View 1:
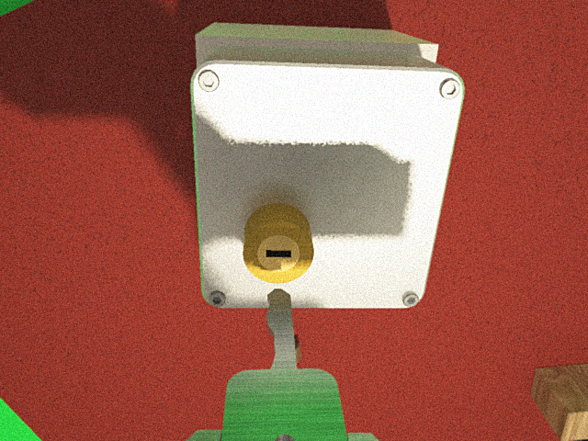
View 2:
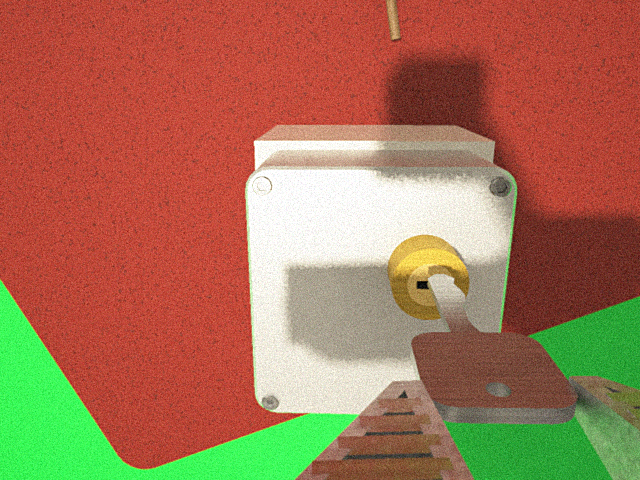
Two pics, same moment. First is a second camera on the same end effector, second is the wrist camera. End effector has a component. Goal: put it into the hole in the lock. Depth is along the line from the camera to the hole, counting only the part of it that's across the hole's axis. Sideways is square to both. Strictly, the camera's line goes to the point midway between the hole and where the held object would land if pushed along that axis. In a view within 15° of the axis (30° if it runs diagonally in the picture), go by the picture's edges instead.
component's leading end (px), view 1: [278, 291]
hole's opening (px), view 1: [278, 253]
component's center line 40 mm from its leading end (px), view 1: [282, 398]
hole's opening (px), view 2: [430, 285]
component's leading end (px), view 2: [439, 277]
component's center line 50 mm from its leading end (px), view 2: [493, 389]
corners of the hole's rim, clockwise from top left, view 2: [416, 280], [444, 281], [443, 289], [416, 289]
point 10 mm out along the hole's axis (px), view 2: [436, 299]
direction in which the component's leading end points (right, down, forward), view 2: [0.04, -0.30, 0.95]
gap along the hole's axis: 10.5 mm
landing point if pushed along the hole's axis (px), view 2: [432, 263]
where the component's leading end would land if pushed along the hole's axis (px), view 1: [277, 271]
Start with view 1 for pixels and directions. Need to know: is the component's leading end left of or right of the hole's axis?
left
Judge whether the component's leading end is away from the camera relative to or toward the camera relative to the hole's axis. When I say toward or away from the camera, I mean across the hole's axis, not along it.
away
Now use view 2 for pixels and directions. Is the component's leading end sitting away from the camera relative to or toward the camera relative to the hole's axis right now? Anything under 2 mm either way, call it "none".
toward
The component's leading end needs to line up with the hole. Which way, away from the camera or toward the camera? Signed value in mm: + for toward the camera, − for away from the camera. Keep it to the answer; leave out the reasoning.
-5.8
